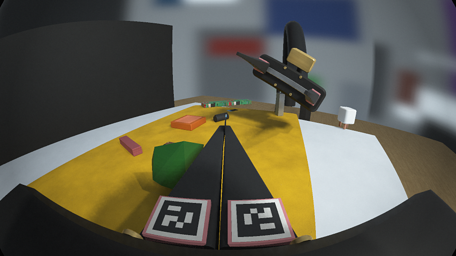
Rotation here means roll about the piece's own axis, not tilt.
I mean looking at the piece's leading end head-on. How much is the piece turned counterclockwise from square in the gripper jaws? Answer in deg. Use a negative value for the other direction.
7
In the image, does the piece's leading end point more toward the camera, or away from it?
away
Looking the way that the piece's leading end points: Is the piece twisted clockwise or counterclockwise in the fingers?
clockwise
